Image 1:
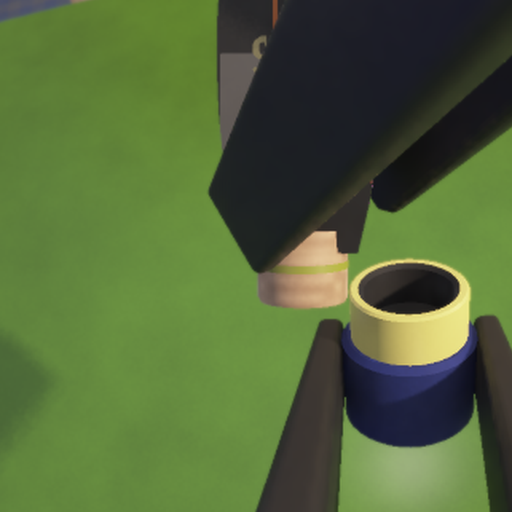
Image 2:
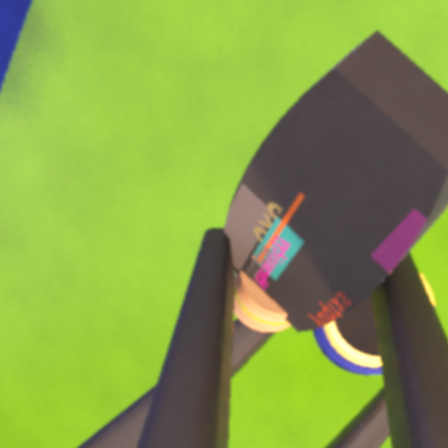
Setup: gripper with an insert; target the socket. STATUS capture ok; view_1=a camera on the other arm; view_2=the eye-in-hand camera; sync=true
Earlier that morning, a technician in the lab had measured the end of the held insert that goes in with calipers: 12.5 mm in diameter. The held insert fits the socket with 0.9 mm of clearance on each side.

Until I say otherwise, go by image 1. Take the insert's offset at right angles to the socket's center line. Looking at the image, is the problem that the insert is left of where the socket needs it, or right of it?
It's left of it.
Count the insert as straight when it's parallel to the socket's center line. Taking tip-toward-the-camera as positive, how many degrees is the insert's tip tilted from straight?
20 degrees
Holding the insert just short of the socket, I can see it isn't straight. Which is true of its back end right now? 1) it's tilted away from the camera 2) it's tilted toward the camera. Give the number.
1
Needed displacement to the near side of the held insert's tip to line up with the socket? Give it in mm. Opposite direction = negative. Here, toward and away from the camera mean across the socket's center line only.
-10.6
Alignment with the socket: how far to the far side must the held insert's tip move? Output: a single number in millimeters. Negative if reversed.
10.6
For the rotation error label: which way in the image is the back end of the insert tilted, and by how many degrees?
Right, 3°
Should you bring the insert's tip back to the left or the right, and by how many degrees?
The right, 3°
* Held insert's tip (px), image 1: (302, 299)
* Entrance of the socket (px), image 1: (409, 287)
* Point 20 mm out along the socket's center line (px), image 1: (407, 166)
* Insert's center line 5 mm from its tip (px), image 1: (302, 264)
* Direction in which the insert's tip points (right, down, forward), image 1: [0.00, 1.00, 0.08]
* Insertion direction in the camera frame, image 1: [0.04, 0.91, 0.42]
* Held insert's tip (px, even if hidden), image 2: (265, 295)
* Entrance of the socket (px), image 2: (379, 309)
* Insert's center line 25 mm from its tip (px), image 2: (309, 238)
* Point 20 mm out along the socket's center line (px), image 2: (392, 299)
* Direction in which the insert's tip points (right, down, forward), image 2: [-0.19, 0.48, 0.86]
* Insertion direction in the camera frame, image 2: [0.07, 0.27, 0.96]
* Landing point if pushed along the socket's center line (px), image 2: (266, 298)
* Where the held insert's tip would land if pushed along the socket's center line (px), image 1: (305, 329)
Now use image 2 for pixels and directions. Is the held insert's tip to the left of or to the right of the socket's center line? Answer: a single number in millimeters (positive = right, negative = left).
-18.7
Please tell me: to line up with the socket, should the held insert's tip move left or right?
Right
